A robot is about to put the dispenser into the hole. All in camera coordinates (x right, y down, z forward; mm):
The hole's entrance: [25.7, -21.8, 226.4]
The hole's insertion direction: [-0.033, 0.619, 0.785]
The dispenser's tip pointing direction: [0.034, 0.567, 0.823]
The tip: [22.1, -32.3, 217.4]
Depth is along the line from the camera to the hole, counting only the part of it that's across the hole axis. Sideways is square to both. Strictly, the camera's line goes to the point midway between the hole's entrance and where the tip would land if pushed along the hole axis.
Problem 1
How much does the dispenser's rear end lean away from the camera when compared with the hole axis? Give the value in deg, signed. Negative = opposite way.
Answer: -4

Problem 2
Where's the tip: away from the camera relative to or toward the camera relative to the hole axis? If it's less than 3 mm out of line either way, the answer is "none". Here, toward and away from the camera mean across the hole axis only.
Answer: none

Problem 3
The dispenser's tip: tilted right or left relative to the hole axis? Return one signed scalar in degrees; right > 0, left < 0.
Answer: 3

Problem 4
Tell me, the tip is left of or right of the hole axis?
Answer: Left
